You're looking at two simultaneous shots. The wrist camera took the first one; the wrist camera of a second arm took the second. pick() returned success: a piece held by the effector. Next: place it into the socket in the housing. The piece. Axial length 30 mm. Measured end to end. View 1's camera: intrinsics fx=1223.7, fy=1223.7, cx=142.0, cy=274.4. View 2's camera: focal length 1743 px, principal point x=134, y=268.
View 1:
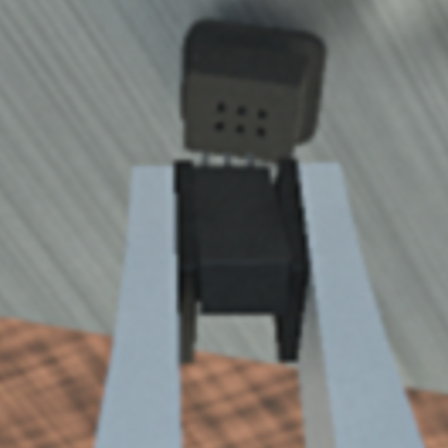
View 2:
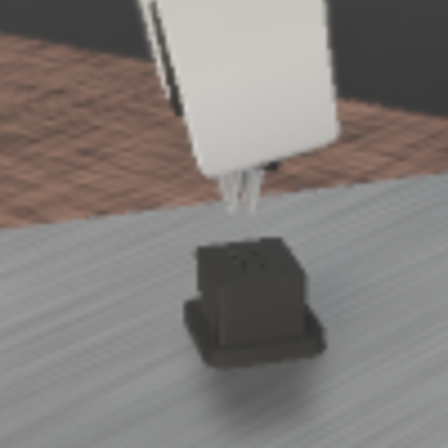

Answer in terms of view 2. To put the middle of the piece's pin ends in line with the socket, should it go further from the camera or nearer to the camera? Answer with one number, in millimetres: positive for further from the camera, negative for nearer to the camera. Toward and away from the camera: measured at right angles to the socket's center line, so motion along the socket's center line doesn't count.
0.1

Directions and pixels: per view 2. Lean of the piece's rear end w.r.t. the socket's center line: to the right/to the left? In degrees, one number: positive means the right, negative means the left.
13

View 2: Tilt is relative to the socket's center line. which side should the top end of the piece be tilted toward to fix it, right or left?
left
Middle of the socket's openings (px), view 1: x=239, y=120
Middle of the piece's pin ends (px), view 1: x=226, y=165
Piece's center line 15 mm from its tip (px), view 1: x=234, y=221
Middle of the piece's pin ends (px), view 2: x=235, y=199
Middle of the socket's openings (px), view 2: x=249, y=260
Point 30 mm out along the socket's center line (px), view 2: x=235, y=21
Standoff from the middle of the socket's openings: 8.1 mm
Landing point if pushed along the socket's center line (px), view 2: x=238, y=261
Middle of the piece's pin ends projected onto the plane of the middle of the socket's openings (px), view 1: x=238, y=128

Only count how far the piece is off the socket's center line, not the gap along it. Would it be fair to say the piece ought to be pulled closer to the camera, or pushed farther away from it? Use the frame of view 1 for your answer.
pulled

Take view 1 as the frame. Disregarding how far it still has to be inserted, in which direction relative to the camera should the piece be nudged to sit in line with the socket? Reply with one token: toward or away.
toward
